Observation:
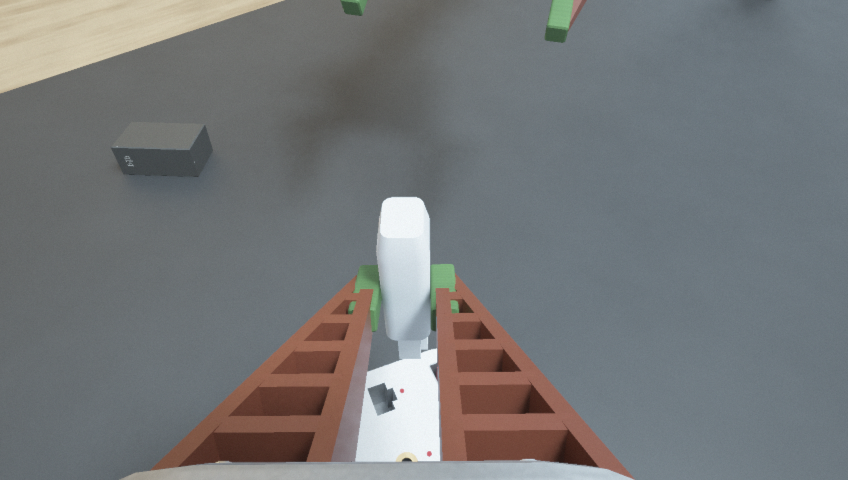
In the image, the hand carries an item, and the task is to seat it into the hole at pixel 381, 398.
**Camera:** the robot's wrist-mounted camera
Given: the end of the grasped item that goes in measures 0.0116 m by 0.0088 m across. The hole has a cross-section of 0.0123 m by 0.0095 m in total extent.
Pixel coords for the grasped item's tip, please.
[410, 343]
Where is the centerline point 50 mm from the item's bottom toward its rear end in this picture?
[403, 233]
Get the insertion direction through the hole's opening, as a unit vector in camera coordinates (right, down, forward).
[-0.03, 0.72, 0.70]
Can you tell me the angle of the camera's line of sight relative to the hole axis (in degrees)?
28 degrees
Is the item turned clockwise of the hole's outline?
Yes.
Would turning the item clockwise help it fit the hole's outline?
No.
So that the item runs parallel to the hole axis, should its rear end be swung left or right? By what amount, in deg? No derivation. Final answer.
Right, 3 degrees
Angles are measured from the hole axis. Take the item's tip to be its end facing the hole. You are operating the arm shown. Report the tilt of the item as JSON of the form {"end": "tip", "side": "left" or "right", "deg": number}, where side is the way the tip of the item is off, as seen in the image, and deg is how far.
{"end": "tip", "side": "right", "deg": 3}
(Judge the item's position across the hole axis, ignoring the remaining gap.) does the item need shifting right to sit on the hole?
no
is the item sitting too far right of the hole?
yes
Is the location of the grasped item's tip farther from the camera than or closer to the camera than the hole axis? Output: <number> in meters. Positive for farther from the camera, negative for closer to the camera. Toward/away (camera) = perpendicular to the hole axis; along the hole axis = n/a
-0.005
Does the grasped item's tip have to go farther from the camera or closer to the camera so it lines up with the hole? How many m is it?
Farther, 0.005 m
